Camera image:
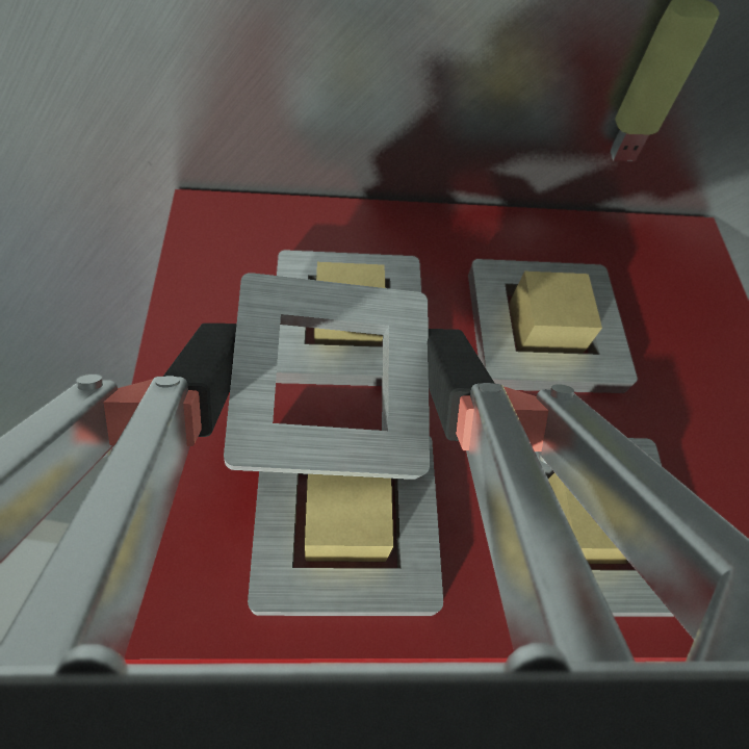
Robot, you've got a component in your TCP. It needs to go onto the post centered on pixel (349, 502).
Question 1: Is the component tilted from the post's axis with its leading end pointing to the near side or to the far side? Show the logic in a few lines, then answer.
Leading end at [329, 379]
10 mm back along its center line: [335, 368]
If it were straight, that would be at [330, 360]
The difference has a component of 6.9 px to the near side
At about 3.49 px/mm, that's 6.9 / 3.49 = 2.0 mm
Its tail end leans asin(2.0 / 10) = 12° that way, so its leading end points to the far side
=> Far side
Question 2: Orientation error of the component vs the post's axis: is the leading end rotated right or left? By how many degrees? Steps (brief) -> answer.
Leading end at [329, 379]
10 mm back along its center line: [335, 368]
If it were straight, that would be at [330, 360]
The difference has a component of 5.8 px right
At about 4.07 px/mm, that's 5.8 / 4.07 = 1.4 mm
Its tail end leans asin(1.4 / 10) = 8° that way, so its leading end points left
=> Left, 8 degrees
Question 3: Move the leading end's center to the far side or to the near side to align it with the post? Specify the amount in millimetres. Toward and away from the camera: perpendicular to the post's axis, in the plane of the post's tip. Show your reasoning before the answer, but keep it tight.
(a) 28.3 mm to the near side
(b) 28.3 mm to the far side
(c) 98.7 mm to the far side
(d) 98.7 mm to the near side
Leading end at [329, 379], post at [349, 502]
Gap along the axis ≈ 12.5 mm
Pushed straight on, it lands at [328, 401]
Its miss has a component of 98.4 px to the far side
Scale that way ≈ 3.48 px/mm
Offset = 98.4 / 3.48 = 28.3 mm
=> a
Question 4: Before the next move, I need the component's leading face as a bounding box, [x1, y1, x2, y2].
[223, 283, 421, 479]
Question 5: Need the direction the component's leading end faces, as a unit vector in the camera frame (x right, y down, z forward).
[-0.20, 0.30, 0.93]
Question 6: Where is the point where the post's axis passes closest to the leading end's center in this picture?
[352, 486]
